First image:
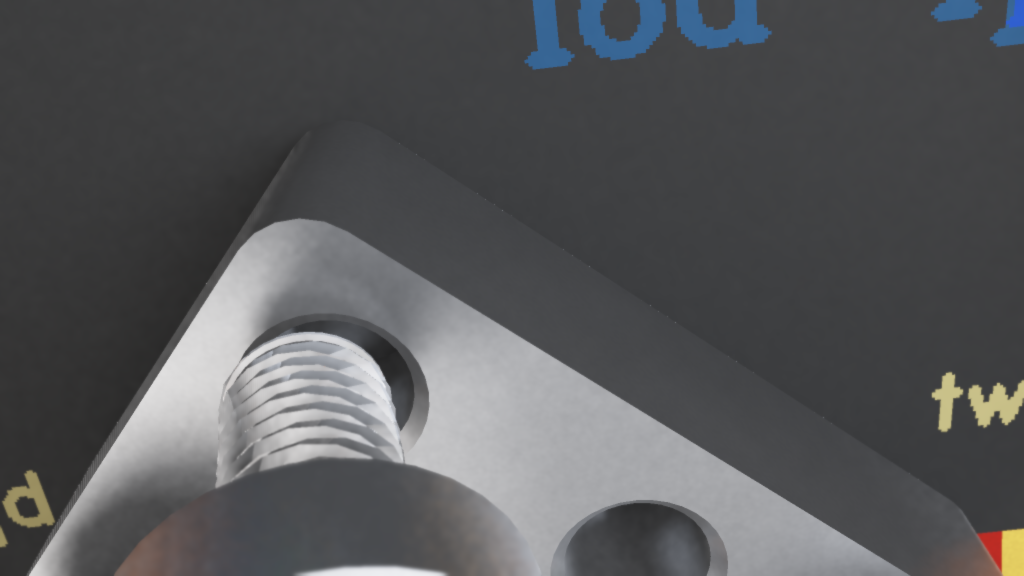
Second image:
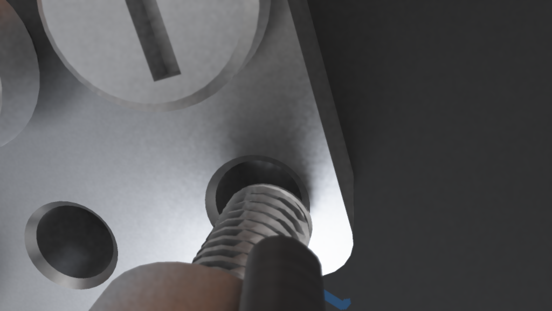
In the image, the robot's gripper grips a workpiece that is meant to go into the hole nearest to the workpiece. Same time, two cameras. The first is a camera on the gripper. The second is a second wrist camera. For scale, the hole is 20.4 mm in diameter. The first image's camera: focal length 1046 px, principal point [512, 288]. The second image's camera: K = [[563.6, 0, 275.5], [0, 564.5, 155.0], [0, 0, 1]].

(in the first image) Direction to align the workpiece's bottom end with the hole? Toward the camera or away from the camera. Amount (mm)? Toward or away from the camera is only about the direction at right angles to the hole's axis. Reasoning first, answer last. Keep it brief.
The first image: leading end at [306, 401], hole at [331, 399]
The second image: leading end at [270, 220], hole at [256, 205]
Let g be the gap along the axis, d the offset away from the first image's camera, and s the offset to the right in the first image
s ≈ -2.8 mm
In the first image it looks 0.9 mm out along the axis: 0.55 g + 0.84 d + 0.02 s = 0.9
In the second image it looks 1.9 mm out along the axis: 0.44 g - 0.51 d + 0.74 s = 1.9
Solving: g = 5.9 mm, d = -2.7 mm
Answer: Away, 2.7 mm
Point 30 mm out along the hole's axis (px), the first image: [289, 562]
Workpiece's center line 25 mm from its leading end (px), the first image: [319, 537]
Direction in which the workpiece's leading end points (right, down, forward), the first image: [-0.22, -0.43, 0.87]
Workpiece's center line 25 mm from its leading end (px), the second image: [232, 297]
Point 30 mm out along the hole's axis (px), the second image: [228, 273]
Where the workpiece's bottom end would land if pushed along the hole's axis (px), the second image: [273, 209]
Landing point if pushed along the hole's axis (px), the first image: [314, 375]
